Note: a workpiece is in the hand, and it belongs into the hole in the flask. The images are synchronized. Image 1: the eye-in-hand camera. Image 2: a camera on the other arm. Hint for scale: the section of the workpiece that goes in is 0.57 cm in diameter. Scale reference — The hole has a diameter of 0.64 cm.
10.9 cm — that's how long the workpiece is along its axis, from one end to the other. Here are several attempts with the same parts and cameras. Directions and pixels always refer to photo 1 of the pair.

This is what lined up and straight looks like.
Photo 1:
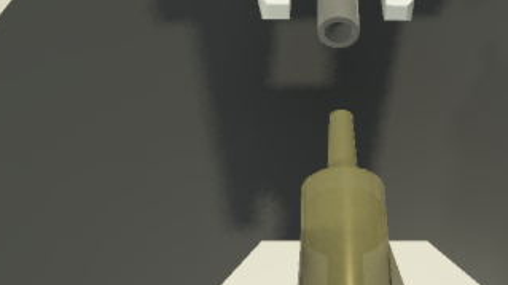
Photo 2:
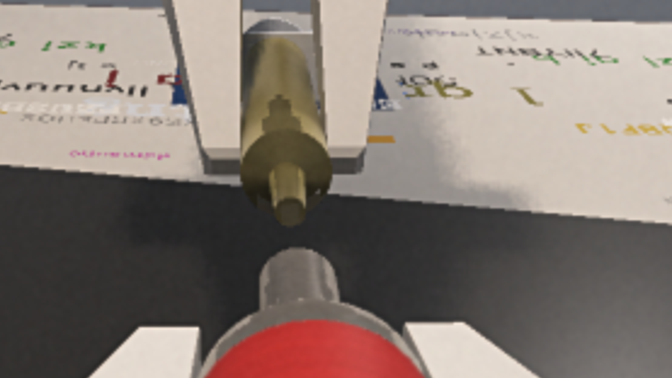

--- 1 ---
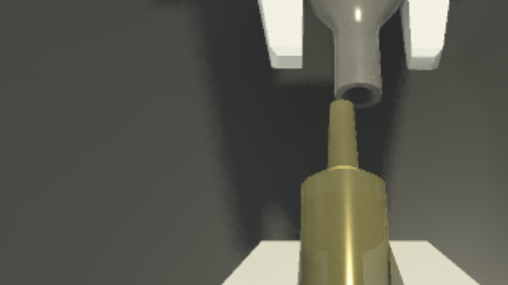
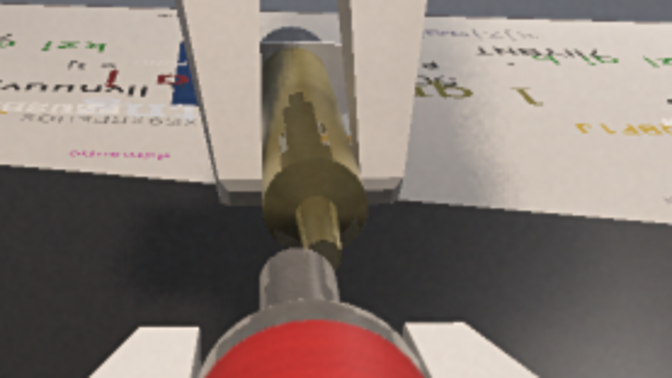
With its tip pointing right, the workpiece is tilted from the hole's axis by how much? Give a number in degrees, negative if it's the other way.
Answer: 0
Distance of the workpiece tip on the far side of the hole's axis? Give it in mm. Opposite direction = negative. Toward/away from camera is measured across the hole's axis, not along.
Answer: -2.1
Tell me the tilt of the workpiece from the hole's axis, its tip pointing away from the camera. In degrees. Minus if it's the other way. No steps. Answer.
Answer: 0
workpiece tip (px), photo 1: (341, 106)
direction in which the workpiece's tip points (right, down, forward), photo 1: [-0.01, -0.82, 0.57]

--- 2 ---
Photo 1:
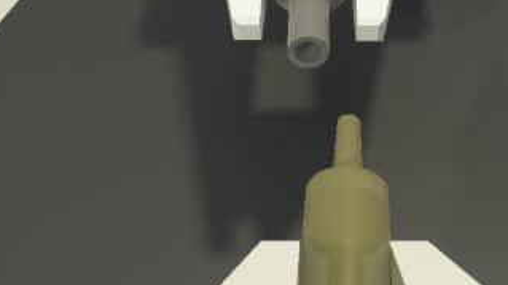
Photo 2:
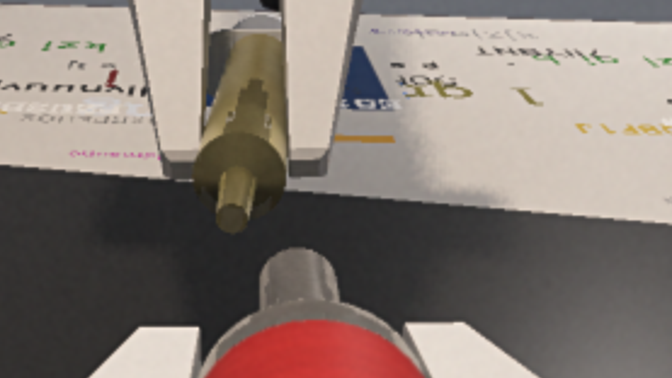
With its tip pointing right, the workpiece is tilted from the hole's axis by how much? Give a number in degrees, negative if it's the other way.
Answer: +3
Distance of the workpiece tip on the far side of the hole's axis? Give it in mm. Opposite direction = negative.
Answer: -0.1
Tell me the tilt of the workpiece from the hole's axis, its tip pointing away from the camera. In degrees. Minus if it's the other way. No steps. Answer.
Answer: +1
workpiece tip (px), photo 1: (348, 122)
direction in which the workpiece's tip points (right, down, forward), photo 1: [0.03, -0.69, 0.72]
